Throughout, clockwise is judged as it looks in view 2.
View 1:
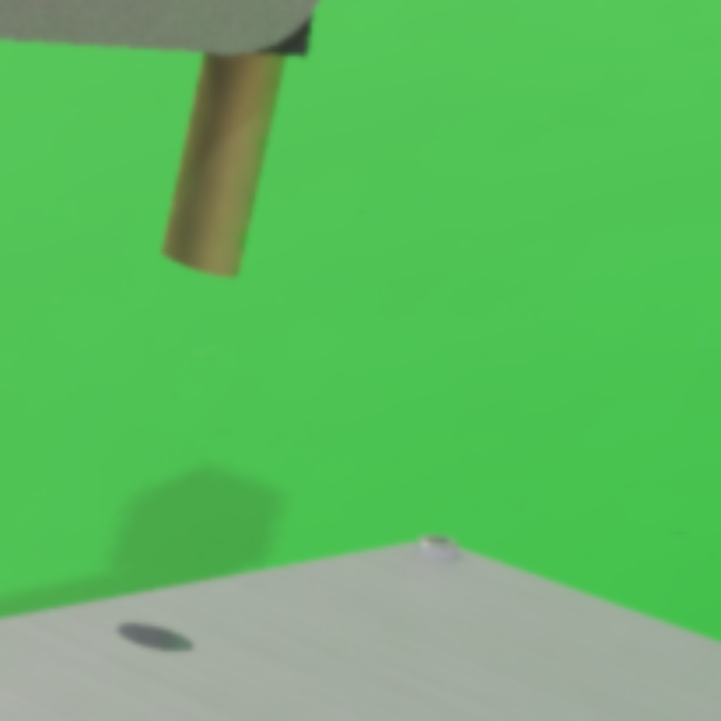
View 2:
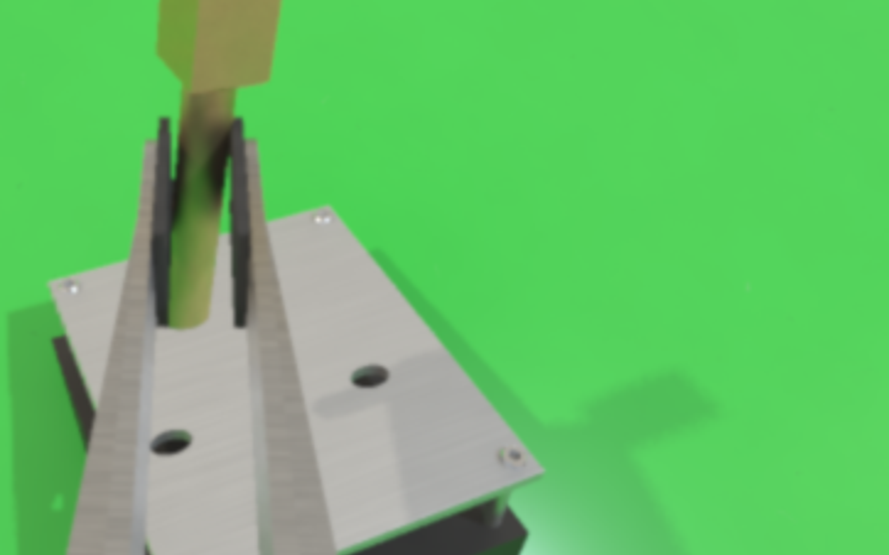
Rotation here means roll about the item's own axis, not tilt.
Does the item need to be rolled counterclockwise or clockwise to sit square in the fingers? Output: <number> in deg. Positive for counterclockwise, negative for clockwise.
-25
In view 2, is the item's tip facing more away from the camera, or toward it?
Away
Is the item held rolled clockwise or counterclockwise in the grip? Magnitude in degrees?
Counterclockwise, 25°
